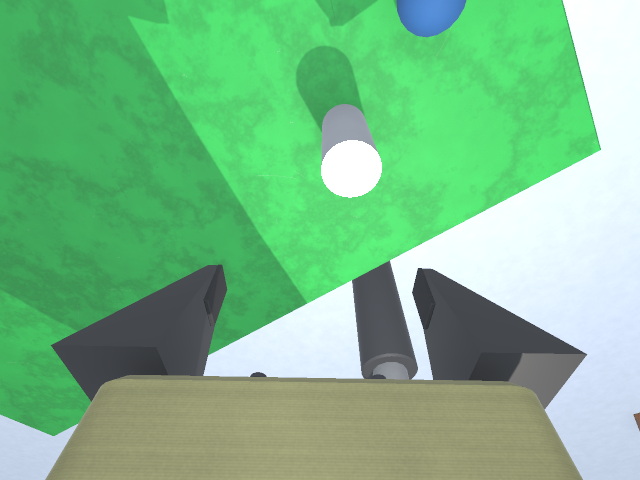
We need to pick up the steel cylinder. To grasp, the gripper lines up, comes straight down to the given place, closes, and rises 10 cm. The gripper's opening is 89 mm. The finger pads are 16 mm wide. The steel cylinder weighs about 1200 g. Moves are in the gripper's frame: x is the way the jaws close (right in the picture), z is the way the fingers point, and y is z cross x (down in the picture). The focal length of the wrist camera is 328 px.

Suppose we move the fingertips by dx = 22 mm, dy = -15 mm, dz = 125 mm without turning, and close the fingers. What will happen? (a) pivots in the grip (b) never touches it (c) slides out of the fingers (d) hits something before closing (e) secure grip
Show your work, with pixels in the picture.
Open fingertips: [291, 152] and [409, 154]
Their height above the table: 89 mm
Way in: clear.
The fingers overlap it by 18 mm from their tips.
Width at the pads: 43 mm
Once gripped, the pads press on it head-on.
Weight: about 1200 g
Center of mass: [347, 145], 6 mm horizontally from the middle of where it's gripped
The pads can hold that.
Answer: e

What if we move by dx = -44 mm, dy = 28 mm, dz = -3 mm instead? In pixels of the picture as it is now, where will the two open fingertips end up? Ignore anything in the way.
[145, 320] and [319, 323]

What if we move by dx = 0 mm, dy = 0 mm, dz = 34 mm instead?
[240, 236] and [400, 238]

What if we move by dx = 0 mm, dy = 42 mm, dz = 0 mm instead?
[237, 335] and [400, 338]

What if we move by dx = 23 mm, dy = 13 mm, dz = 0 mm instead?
[275, 297] and [456, 300]
